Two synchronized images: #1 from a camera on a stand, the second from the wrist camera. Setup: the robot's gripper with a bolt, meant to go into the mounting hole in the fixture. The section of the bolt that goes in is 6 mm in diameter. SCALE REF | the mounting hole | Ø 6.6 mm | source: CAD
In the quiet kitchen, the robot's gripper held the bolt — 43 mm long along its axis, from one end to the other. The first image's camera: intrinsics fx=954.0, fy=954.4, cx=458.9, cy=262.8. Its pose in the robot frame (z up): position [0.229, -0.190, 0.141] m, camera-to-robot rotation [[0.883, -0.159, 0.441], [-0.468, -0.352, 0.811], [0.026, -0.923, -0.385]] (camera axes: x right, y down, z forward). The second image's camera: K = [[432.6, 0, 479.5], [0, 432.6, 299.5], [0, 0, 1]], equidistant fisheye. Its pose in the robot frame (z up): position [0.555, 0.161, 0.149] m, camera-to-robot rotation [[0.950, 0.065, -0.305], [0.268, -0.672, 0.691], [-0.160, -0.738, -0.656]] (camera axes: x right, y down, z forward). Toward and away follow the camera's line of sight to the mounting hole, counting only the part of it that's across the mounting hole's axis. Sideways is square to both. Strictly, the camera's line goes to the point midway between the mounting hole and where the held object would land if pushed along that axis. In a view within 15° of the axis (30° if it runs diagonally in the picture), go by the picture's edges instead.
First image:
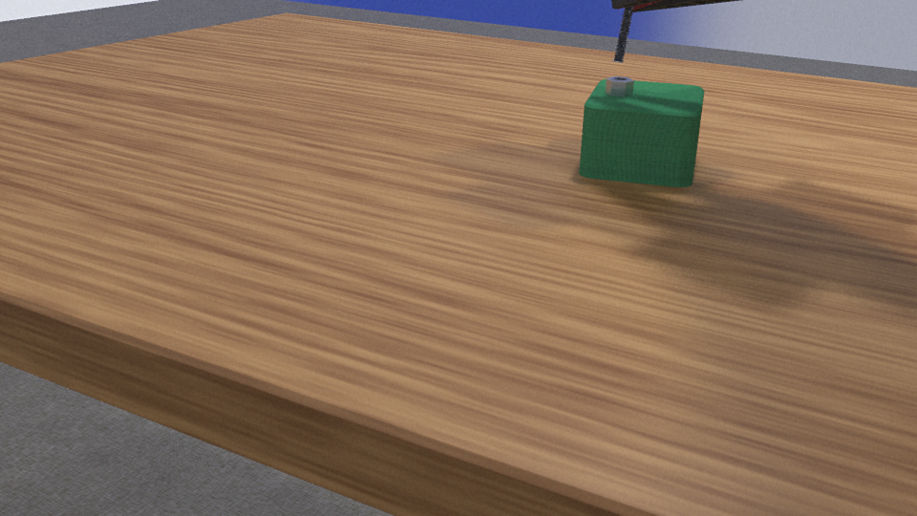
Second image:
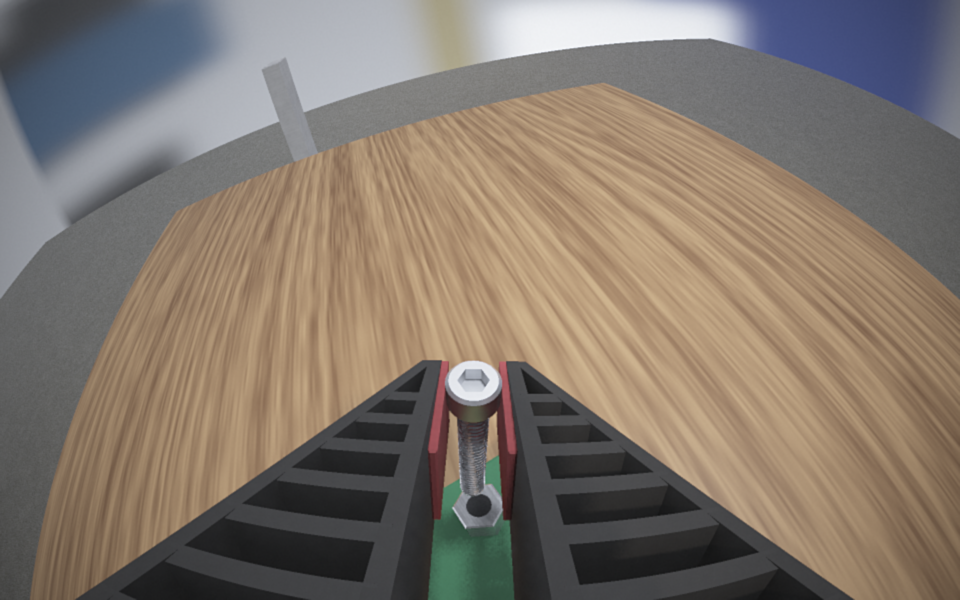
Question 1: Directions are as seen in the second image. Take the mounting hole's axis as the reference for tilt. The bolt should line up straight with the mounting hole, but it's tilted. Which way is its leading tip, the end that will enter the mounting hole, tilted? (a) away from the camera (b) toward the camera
a

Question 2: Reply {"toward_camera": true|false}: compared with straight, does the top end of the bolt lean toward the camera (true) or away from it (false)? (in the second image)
{"toward_camera": true}

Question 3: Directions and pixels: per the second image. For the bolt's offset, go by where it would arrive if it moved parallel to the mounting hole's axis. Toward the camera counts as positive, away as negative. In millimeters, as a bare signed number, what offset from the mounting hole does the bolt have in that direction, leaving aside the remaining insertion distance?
-2

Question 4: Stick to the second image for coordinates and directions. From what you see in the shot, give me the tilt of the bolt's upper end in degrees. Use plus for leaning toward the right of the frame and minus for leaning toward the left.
9°

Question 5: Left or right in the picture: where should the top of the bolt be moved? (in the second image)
Left
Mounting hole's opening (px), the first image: (620, 78)
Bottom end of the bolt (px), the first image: (618, 62)
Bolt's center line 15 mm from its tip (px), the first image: (624, 32)
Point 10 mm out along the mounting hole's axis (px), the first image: (622, 59)
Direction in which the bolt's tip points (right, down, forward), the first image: [-0.16, 0.95, 0.27]
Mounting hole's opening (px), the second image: (478, 505)
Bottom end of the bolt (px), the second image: (472, 485)
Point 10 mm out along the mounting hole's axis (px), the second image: (471, 490)
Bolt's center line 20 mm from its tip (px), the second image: (472, 447)
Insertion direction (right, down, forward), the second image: [0.16, 0.74, 0.66]
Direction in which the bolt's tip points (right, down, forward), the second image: [-0.02, 0.75, 0.67]
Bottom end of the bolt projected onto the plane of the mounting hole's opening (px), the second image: (477, 498)
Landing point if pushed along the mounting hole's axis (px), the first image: (616, 78)
